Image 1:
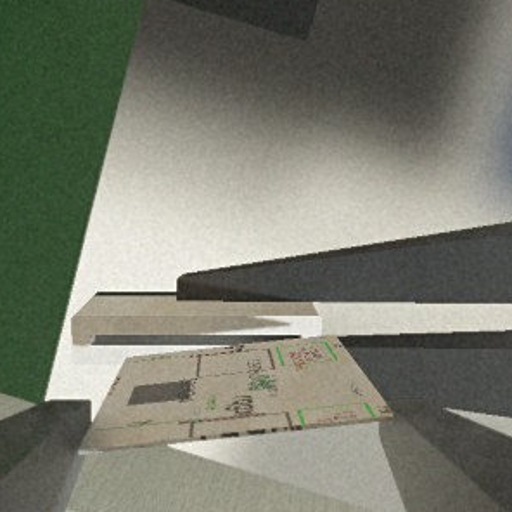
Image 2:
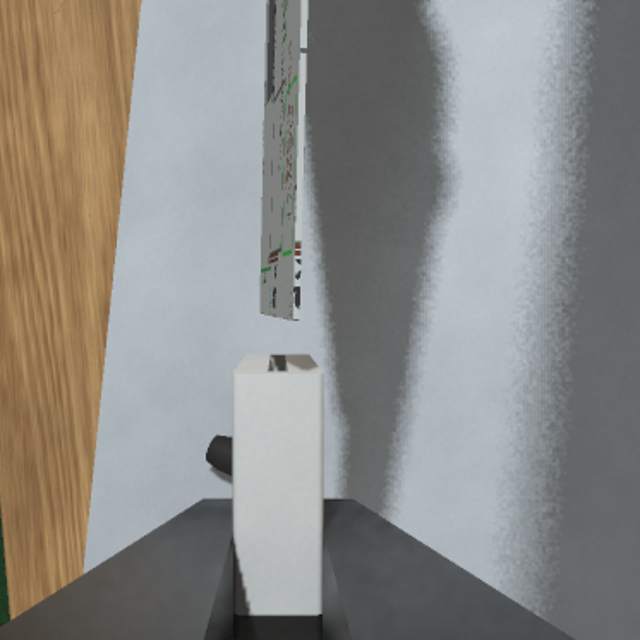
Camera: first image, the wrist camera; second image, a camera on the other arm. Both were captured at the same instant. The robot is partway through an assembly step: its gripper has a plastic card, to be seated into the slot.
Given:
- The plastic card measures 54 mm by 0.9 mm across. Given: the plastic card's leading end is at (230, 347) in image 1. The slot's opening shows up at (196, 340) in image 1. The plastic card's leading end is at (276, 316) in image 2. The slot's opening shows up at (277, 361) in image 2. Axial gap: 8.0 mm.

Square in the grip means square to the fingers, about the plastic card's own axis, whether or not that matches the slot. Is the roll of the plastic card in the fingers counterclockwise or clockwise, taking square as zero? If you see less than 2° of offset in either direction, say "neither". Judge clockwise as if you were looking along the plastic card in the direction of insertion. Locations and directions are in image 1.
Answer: counterclockwise
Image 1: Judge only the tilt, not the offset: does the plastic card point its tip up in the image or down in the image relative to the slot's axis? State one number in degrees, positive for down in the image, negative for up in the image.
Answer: 1
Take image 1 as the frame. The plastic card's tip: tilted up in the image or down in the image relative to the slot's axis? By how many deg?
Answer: down, 1°
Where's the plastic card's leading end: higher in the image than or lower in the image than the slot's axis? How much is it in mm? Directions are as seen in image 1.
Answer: lower, 0.3 mm
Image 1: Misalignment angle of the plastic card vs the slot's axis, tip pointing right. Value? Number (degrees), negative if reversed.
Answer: -1
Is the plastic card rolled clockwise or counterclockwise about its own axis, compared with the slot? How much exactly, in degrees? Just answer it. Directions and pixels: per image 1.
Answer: counterclockwise, 6°
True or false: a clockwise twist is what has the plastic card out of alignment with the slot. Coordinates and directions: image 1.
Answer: False
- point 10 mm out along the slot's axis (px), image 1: (195, 347)
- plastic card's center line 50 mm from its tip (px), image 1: (233, 388)
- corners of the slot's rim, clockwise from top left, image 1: (90, 334), (302, 334), (302, 345), (90, 345)
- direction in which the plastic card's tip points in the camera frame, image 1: [-0.04, -0.13, 0.99]
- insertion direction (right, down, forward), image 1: [-0.02, -0.15, 0.99]
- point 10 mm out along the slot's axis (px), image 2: (277, 305)
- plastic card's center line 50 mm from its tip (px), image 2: (283, 4)
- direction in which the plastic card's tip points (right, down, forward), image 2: [-0.02, 0.99, 0.12]
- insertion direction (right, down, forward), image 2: [0.00, 0.99, 0.10]
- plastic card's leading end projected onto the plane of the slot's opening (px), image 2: (276, 364)
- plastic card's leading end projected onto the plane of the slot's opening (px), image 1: (231, 341)
